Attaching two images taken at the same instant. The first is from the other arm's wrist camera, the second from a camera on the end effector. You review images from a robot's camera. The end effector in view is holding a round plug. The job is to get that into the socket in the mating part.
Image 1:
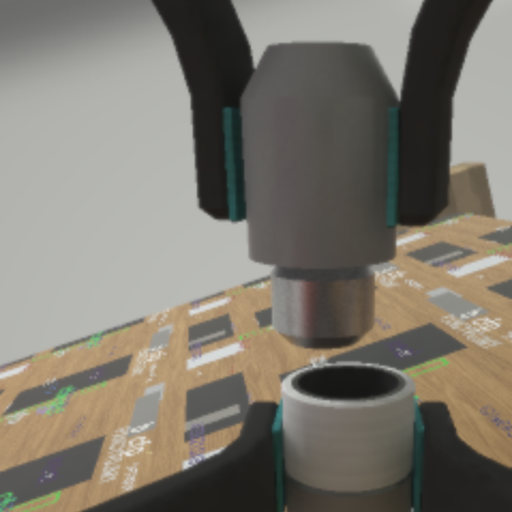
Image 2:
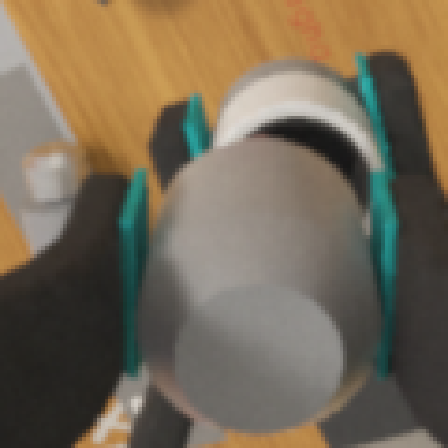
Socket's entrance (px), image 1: [348, 381]
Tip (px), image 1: [323, 339]
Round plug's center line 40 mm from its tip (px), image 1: [320, 77]
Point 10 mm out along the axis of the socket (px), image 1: [348, 323]
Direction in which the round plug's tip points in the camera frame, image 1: [0.00, 0.93, 0.38]
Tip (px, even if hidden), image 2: [260, 197]
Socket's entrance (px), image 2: [296, 188]
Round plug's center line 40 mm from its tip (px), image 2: [259, 341]
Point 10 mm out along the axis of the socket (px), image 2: [298, 216]
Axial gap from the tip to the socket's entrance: 7 mm
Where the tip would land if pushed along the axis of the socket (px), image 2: [260, 179]
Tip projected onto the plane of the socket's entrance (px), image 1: [324, 377]
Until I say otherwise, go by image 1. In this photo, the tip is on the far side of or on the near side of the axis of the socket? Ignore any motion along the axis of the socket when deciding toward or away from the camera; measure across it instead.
Far side
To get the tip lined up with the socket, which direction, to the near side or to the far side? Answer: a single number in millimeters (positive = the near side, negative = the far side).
2
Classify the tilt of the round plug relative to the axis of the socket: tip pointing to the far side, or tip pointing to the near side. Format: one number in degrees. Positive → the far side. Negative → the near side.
0
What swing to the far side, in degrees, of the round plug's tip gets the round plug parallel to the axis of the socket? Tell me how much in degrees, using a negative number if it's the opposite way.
0
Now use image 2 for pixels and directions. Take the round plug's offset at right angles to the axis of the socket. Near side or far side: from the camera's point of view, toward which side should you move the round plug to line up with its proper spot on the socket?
Far side
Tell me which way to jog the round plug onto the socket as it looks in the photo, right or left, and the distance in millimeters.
Right, 5 millimeters
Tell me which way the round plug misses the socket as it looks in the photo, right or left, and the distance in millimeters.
Left, 5 millimeters
